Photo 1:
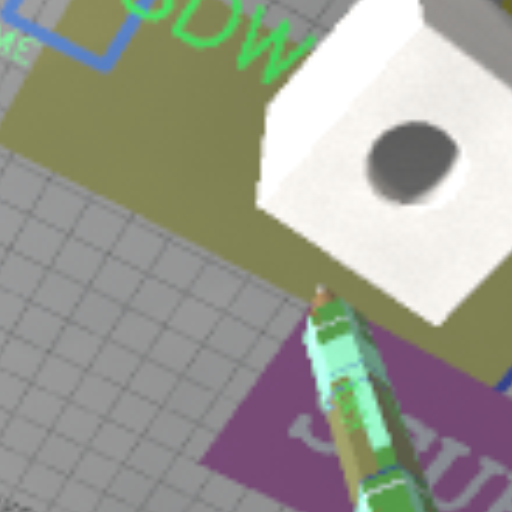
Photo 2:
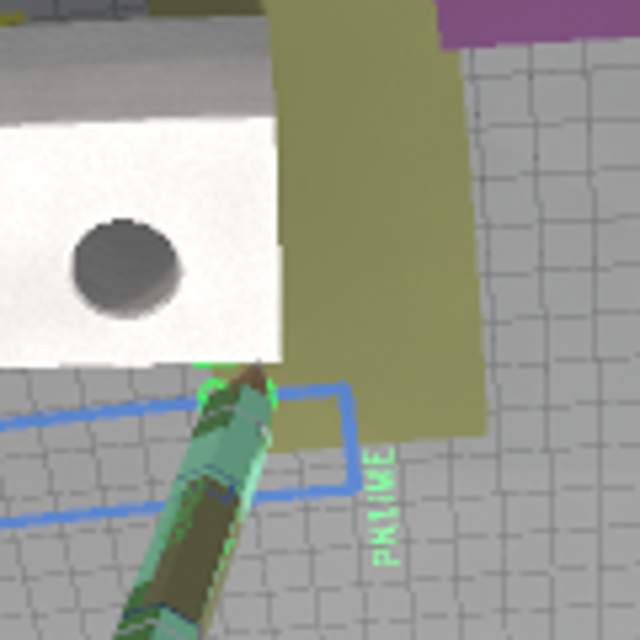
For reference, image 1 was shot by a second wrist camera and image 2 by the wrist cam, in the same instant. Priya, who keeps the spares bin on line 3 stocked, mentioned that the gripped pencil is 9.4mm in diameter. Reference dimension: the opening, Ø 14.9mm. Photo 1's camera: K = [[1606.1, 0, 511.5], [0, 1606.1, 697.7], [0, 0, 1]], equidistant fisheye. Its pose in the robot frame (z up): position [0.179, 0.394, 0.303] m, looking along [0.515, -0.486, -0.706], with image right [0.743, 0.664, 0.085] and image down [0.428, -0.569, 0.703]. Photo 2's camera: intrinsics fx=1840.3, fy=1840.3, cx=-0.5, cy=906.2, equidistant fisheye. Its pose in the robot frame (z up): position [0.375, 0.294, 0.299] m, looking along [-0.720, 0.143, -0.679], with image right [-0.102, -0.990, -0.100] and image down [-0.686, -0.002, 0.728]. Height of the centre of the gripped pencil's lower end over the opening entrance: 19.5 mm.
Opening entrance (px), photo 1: (416, 166)
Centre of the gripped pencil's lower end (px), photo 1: (321, 288)
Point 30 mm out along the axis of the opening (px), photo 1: (423, 256)
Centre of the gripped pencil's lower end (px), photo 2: (258, 363)
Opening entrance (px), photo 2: (124, 269)
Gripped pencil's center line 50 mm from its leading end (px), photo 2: (184, 571)
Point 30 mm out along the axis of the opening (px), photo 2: (113, 376)
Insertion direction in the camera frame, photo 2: [0.10, -0.73, 0.68]
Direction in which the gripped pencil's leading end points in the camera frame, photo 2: [0.27, -0.68, 0.68]
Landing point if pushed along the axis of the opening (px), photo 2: (256, 294)
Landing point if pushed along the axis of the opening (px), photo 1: (323, 229)
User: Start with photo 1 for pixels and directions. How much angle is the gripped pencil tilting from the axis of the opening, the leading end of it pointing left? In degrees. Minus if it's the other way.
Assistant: 8
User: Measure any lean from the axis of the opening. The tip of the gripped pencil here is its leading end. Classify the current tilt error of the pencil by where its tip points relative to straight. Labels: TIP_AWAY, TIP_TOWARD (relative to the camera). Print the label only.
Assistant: TIP_AWAY
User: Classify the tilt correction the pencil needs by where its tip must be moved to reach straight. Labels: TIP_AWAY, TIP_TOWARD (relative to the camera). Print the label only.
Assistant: TIP_TOWARD
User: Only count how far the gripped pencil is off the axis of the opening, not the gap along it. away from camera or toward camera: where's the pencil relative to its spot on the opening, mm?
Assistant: away from camera, 11 mm
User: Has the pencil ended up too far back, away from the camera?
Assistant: Yes
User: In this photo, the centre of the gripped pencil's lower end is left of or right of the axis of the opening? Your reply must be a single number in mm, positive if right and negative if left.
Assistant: -15
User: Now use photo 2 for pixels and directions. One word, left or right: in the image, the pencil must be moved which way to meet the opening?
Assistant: left
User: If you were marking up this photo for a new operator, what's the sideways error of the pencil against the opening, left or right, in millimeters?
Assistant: Right, 18 mm
